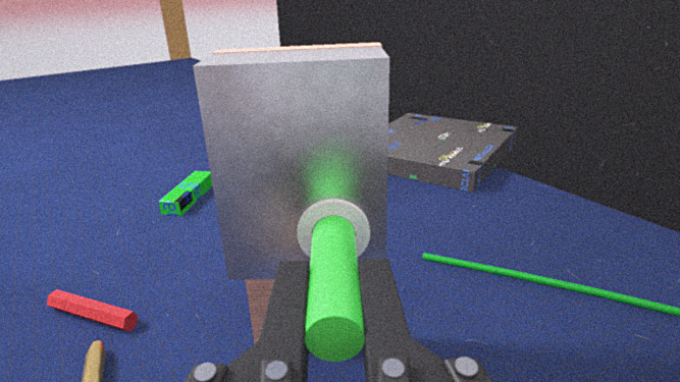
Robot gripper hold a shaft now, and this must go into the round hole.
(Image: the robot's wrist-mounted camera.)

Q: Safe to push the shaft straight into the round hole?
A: Yes. It's lined up and straight, so guide it straight in.
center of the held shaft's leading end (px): (333, 234)
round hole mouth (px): (333, 234)
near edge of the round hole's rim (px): (333, 215)
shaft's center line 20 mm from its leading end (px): (334, 268)
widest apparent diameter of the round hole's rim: 43 px
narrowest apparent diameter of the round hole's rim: 37 px

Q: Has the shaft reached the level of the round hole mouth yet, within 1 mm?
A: yes
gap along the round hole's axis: 0.2 mm
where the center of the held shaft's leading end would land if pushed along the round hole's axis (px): (333, 233)
